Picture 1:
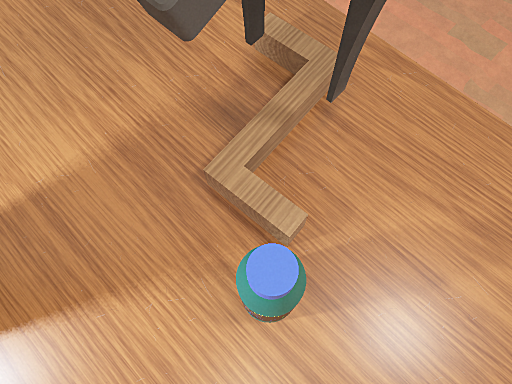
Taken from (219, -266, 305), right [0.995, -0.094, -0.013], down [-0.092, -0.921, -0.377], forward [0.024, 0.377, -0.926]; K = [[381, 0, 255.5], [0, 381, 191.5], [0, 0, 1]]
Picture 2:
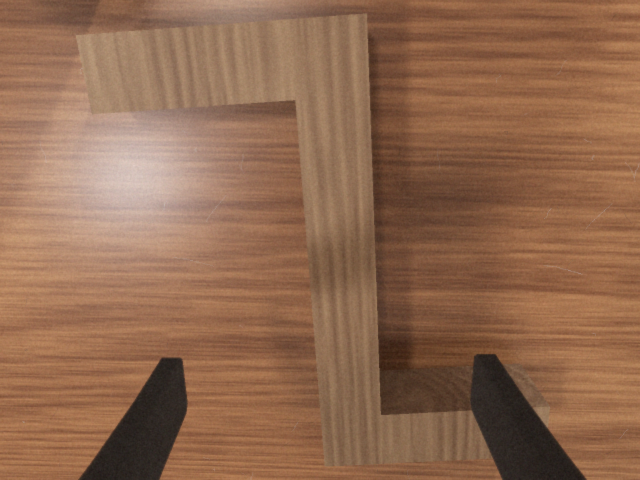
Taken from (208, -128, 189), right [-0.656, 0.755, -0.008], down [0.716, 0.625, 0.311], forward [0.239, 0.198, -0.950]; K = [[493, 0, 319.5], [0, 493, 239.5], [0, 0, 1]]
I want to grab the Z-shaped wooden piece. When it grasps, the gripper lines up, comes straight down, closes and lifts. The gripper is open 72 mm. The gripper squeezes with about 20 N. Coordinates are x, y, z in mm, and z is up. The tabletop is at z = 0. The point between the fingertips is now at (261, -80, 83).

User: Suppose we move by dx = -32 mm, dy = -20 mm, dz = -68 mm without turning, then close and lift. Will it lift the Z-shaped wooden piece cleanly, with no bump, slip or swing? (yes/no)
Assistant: yes

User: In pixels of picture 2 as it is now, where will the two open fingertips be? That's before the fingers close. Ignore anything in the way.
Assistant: (241, 182) and (442, 179)

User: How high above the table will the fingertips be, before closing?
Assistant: 15 mm
